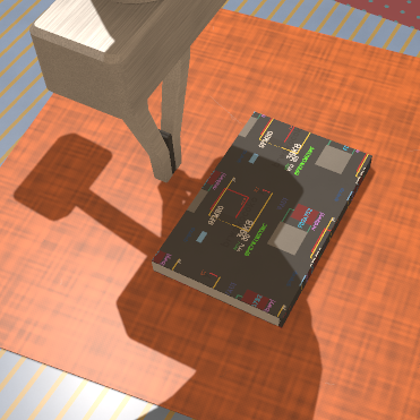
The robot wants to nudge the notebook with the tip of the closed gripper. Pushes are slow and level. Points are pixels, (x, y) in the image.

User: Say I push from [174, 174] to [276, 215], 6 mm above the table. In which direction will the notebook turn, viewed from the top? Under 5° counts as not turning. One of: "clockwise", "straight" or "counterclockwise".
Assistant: straight

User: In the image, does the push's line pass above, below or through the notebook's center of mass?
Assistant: Through it

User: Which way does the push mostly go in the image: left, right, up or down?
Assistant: right
